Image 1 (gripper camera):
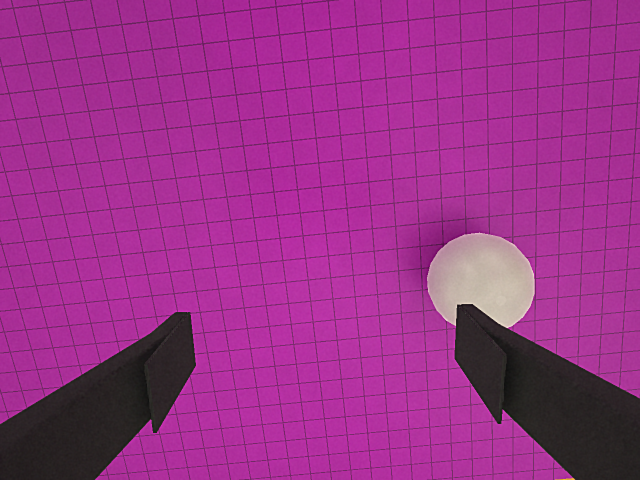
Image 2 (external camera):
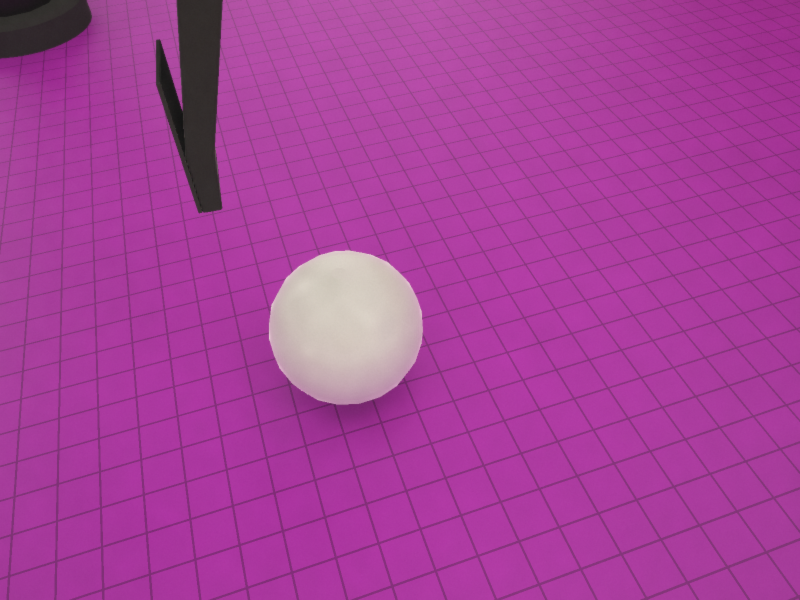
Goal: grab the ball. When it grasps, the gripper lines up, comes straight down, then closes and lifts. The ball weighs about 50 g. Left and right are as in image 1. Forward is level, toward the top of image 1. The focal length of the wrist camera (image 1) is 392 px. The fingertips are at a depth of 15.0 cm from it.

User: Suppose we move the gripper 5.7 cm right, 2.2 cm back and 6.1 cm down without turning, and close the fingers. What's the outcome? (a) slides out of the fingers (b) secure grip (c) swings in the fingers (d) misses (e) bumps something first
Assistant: e

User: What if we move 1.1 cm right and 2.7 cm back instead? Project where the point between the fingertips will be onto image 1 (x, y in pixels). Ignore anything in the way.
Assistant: (351, 399)

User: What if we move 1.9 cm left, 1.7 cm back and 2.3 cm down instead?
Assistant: (280, 348)
